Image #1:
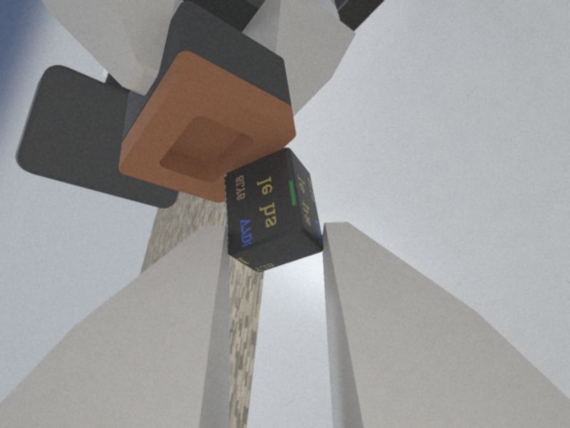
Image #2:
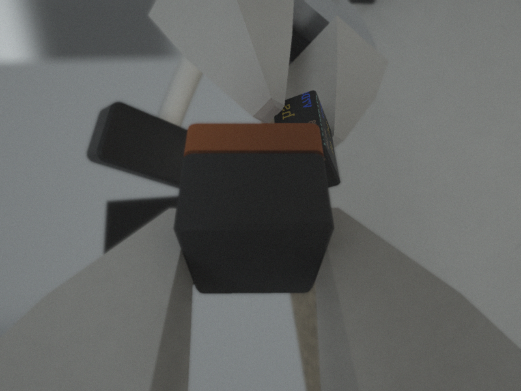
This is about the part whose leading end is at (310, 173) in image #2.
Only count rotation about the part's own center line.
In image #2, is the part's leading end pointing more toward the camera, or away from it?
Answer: Toward

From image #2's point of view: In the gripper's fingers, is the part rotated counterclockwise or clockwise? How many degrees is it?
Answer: 27 deg clockwise
